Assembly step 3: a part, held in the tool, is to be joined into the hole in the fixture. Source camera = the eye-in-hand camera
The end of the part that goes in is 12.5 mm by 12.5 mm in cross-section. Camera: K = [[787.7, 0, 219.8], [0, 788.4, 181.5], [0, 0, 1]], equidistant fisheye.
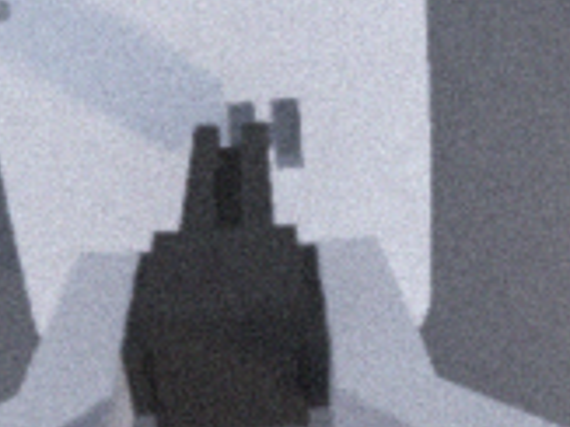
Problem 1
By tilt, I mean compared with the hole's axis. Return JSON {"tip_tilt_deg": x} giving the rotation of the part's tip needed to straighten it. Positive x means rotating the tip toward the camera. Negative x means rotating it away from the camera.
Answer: {"tip_tilt_deg": -3.5}

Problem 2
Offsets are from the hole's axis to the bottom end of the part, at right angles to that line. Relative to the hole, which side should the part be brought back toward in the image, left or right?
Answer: Right

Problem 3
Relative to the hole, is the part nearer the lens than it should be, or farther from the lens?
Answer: Farther

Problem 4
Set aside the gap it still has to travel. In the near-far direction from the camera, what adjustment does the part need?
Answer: Move it nearer the camera.
